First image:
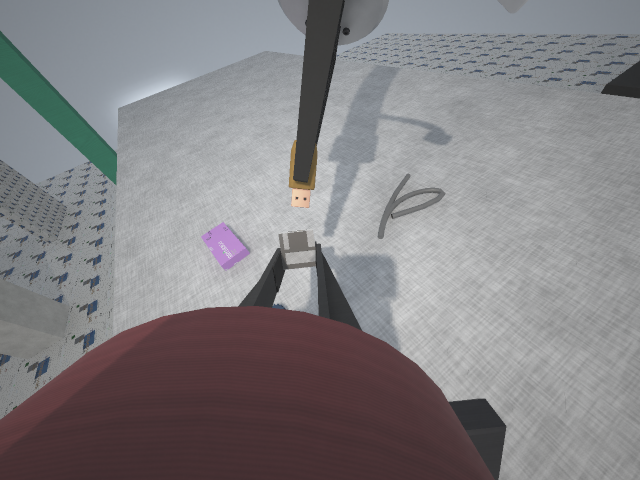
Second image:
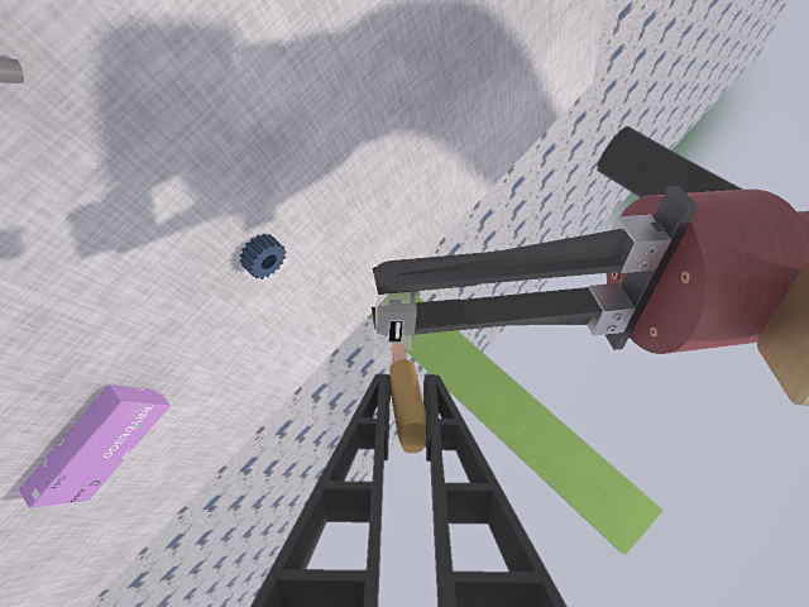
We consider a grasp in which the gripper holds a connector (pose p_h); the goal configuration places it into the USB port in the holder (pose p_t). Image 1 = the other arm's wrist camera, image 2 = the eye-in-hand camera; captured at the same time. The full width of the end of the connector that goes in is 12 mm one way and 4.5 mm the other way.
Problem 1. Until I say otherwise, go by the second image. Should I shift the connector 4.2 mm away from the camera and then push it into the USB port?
Not yet. Tilt the connector's tail end 5.3° left and 11.3° away from the camera, pivoting on its tip. Twist it 2.6° clockwise, as seen from its tail end. Then make that move, and guide it straight in.
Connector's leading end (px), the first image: [300, 207]
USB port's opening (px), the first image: [296, 231]
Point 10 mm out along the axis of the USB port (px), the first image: [295, 216]
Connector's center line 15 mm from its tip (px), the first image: [302, 184]
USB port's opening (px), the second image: [395, 331]
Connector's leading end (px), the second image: [397, 355]
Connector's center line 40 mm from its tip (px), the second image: [413, 436]
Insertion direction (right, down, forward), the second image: [-0.05, -0.71, 0.70]
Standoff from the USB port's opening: 15.7 mm
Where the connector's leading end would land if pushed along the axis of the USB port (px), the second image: [396, 324]
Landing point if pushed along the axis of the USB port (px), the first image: [303, 230]
